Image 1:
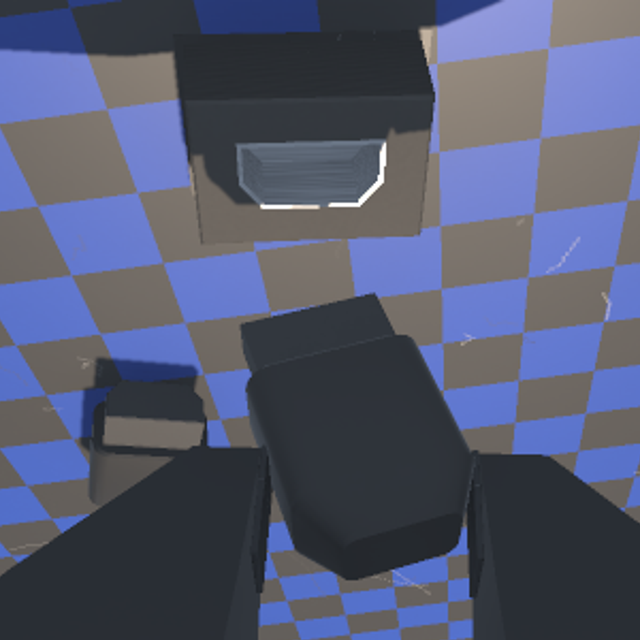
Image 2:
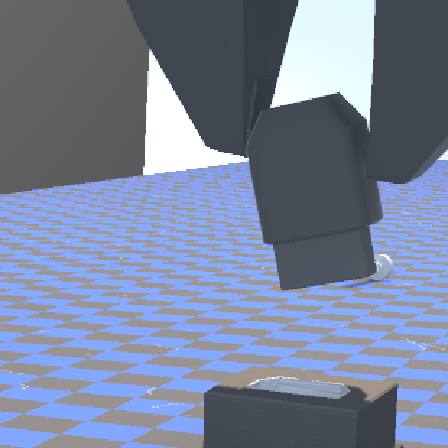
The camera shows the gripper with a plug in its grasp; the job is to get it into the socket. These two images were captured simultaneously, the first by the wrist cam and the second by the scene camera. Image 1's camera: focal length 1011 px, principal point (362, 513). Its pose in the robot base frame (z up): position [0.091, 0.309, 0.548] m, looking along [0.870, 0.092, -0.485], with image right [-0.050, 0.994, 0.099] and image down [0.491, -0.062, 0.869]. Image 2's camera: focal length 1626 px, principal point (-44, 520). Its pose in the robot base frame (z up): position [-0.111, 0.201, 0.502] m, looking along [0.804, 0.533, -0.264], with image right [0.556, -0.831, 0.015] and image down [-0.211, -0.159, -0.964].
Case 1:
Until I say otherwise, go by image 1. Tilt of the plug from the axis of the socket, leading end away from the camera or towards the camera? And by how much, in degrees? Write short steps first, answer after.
If it were straight, the plug would be seen about 45° from end-on
It's seen about 47° from end-on
Its rear end leans 47 - 45 = 2° away from the camera, so its leading end points towards the camera
So: Towards, 2 deg

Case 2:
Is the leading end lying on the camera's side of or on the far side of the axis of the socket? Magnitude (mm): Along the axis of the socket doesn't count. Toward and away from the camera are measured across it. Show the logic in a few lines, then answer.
Image 1: leading end at (308, 331), socket at (311, 175)
Image 2: leading end at (331, 280), socket at (301, 386)
Let g be the gap along the axis, d the offset away from image 1's camera, and s the offset to the right in image 1
s ≈ -2.6 mm
In image 1 it looks 18.6 mm out along the axis: 0.6 g + 0.8 d + 0.01 s = 18.6
In image 2 it looks 20.5 mm out along the axis: 0.96 g + 0.26 d + 0.08 s = 20.5
Solving: g = 19.2 mm, d = 8.9 mm
So: Far side, 8.9 mm

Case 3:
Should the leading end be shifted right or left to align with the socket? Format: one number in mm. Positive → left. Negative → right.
-2.6

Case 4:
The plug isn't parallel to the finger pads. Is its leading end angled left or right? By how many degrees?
Left, 20 deg

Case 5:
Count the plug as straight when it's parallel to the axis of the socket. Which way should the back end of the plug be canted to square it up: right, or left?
It should be canted left.

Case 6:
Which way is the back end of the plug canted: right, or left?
It's canted right.
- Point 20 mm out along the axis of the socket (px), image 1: (324, 280)
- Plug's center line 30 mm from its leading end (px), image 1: (388, 516)
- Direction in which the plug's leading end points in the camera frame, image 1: [-0.33, -0.78, 0.53]
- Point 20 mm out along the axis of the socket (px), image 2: (304, 284)
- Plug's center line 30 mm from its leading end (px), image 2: (304, 124)
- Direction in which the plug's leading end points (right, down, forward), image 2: [0.22, 0.95, 0.21]
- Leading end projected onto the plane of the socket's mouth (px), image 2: (328, 376)
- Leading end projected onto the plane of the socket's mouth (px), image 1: (298, 232)

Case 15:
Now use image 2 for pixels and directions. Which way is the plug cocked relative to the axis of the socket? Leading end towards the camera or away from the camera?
Towards

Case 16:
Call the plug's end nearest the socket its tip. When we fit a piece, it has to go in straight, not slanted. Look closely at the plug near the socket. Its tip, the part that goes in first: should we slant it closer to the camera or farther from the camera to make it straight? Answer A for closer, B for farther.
B

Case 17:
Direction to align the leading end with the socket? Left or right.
Left

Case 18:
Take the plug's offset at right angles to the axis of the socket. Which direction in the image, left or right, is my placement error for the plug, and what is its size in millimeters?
Right, 5.1 mm
